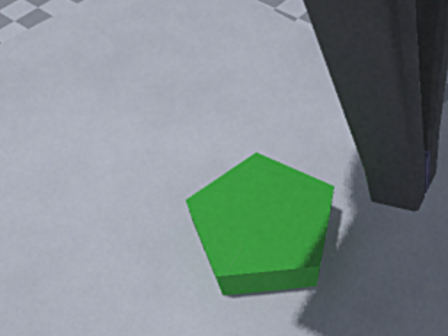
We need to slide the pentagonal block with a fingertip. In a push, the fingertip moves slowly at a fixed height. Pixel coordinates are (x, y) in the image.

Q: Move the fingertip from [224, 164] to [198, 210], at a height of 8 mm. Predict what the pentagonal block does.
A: It slides, and turns counterclockwise by about 20° (seen from above).
